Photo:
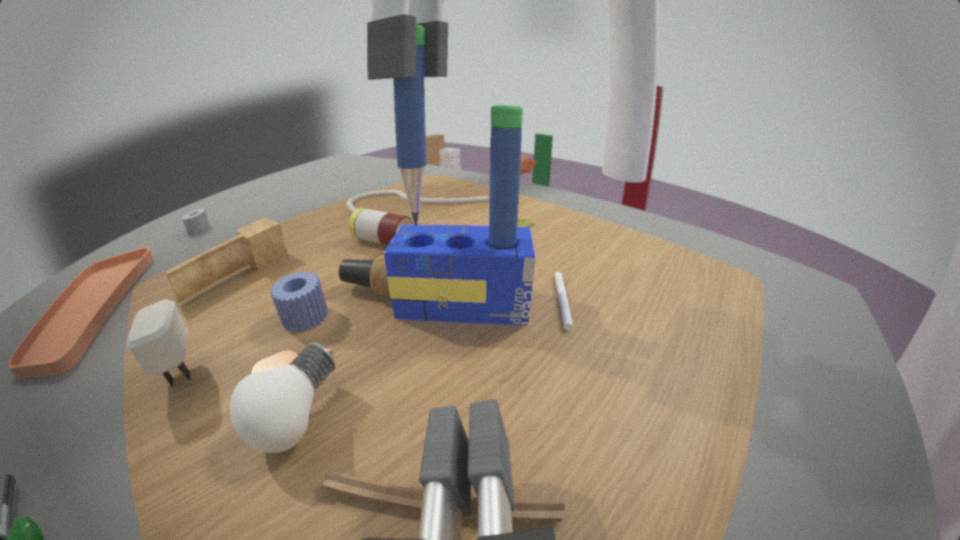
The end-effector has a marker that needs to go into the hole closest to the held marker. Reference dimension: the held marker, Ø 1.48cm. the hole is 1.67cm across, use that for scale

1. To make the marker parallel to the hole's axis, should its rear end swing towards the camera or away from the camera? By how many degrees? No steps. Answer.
towards, 0.1°
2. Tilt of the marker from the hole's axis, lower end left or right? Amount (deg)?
left, 0.3°
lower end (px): (415, 225)
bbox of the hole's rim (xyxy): [404, 233, 434, 246]
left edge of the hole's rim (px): (404, 241)
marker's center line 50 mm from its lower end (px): (410, 131)
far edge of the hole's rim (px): (418, 233)
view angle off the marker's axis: 67.3°
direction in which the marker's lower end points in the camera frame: [-0.01, 0.86, 0.51]
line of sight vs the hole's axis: 64.8°
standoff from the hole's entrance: 7.9 mm
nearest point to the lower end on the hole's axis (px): (418, 226)
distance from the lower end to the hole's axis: 1.9 mm
